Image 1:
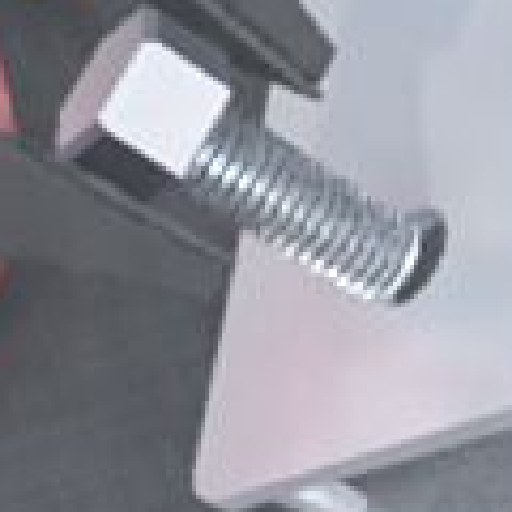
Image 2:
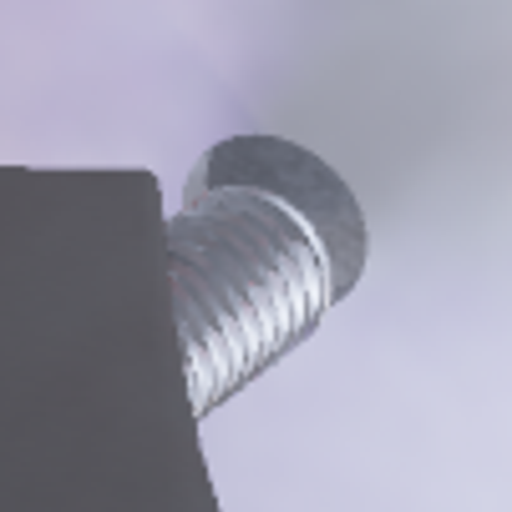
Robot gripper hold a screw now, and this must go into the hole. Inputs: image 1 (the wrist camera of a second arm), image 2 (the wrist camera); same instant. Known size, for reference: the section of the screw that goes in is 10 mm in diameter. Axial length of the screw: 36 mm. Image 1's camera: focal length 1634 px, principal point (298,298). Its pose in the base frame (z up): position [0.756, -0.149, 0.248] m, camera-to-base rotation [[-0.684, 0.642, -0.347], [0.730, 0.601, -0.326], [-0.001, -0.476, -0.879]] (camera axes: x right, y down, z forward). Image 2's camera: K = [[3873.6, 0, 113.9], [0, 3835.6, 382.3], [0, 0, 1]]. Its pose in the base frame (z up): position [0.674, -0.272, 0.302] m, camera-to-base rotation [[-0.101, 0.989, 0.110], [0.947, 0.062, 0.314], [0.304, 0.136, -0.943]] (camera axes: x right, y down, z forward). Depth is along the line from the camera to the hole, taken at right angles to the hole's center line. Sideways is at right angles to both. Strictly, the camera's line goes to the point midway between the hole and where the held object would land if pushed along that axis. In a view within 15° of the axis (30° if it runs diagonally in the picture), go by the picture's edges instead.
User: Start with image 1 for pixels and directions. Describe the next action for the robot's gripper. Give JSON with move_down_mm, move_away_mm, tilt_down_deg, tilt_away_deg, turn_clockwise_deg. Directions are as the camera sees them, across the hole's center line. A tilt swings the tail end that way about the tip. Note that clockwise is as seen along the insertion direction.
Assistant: {"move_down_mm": -1.8, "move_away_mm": 0.0, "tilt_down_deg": 3, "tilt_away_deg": -7, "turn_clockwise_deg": 0}
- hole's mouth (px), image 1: (408,256)
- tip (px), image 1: (389,266)
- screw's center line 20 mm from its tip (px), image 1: (233,165)
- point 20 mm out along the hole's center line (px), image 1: (257,168)
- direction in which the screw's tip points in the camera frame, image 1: [0.78, 0.48, 0.41]
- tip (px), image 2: (259,263)
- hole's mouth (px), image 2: (273,225)
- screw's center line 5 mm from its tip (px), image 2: (212,298)
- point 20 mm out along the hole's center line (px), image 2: (111,398)
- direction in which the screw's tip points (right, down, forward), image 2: [0.54, -0.40, 0.74]
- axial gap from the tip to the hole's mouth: 1.4 mm
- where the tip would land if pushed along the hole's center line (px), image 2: (270,252)
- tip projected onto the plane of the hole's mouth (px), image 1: (399,271)
